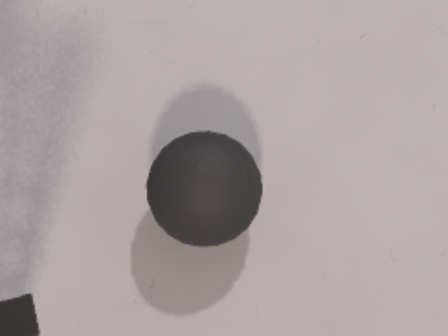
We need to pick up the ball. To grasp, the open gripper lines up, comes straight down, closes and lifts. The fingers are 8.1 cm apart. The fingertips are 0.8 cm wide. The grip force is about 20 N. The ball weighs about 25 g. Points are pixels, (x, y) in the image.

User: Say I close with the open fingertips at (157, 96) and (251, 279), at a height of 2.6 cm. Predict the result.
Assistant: It's held firmly, and lifts cleanly.
